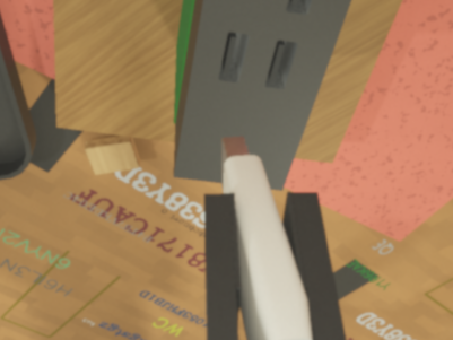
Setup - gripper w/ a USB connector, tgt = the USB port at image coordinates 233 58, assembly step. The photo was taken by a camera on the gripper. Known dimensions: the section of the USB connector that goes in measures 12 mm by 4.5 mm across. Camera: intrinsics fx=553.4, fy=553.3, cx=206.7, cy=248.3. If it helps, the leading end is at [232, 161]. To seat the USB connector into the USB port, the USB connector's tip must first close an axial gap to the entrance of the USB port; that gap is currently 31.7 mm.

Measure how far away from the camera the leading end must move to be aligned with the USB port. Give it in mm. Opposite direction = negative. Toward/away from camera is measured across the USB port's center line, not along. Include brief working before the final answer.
Leading end at [232, 161], USB port at [233, 58]
Gap along the axis ≈ 31.7 mm
Pushed straight in, it lands at [225, 82]
Its miss has a component of 22.8 px further from the camera
Scale that way ≈ 3.72 px/mm
Offset = 22.8 / 3.72 = 6.1 mm
Answer: -6.1
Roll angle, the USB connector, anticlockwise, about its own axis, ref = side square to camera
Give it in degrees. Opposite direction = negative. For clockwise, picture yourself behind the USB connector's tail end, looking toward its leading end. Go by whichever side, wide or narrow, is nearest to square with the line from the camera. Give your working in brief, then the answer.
Across its leading end, its midline runs from [221, 162] to [242, 160]
Square to the camera, that would run from [222, 164] to [242, 158]
So it's rolled about 13° clockwise
Answer: -13
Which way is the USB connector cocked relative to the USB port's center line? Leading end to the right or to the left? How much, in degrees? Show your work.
Leading end at [232, 161]
30 mm back along its center line: [257, 257]
If it were straight, that would be at [241, 269]
The difference has a component of 17.1 px to the right
At about 5.82 px/mm, that's 17.1 / 5.82 = 2.9 mm
Its tail end leans asin(2.9 / 30) = 6° that way, so its leading end points to the left
Answer: left, 6°
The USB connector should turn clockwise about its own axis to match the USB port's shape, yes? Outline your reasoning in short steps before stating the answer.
Across its leading end, its midline runs from [221, 162] to [242, 160]
Matched to the USB port, that would run from [222, 160] to [242, 162]
So it's rolled about 10° anticlockwise
Answer: yes
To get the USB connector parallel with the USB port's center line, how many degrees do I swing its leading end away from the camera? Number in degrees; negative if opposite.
-5
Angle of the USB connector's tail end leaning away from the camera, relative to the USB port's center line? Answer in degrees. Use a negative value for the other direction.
-5
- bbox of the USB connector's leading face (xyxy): [221, 135, 243, 185]
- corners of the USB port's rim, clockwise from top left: [228, 31], [249, 35], [238, 83], [218, 80]
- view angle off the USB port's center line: 28°
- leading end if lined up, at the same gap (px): [241, 136]
